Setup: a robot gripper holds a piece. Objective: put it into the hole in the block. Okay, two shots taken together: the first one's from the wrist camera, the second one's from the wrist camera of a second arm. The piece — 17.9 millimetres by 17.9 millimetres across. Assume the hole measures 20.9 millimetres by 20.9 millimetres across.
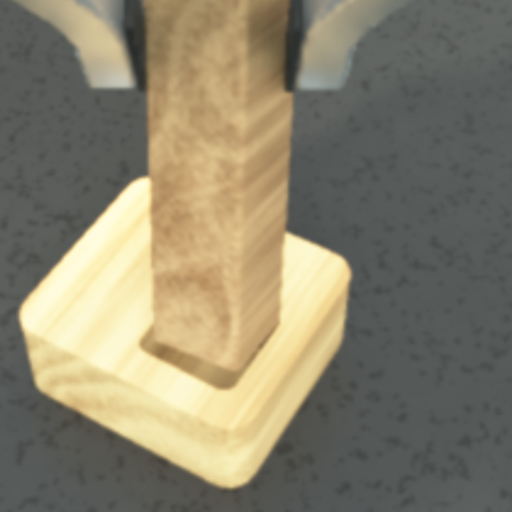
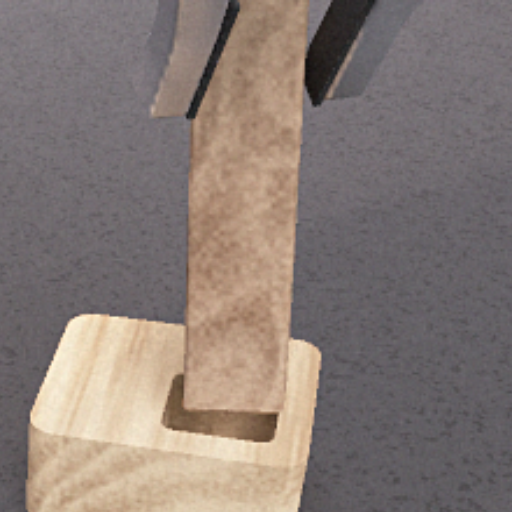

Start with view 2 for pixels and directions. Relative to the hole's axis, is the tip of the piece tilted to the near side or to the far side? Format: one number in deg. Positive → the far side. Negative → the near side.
-12.4
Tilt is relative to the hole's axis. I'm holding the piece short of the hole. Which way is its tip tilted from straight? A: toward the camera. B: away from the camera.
A
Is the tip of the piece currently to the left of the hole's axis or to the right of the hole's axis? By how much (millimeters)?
2.2 mm right
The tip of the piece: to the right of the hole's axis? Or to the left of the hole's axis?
right
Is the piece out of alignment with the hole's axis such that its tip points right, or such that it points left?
right
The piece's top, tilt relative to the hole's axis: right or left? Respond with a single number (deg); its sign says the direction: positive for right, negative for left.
-5.6
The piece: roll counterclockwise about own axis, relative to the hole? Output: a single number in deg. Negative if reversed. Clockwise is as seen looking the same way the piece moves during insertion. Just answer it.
+1.2
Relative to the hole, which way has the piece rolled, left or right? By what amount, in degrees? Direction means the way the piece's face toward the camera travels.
1.2 degrees right
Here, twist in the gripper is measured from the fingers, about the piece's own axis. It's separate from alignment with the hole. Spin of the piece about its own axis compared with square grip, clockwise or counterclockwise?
clockwise
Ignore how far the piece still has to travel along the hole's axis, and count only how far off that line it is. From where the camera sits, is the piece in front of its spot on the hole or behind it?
in front
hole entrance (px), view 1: [210, 331]
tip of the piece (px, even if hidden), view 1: [217, 331]
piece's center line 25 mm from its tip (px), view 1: [219, 219]
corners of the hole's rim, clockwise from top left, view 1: [192, 273], [285, 316], [229, 395], [133, 347]
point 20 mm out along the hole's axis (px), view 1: [208, 263]
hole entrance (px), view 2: [222, 406]
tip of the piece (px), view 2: [235, 398]
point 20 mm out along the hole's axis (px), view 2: [236, 312]
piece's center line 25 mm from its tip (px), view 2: [241, 265]
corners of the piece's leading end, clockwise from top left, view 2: [195, 383], [282, 386], [278, 414], [187, 411]
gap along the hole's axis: 2.7 mm
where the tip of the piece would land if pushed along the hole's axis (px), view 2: [233, 410]
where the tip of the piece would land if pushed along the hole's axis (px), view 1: [217, 339]
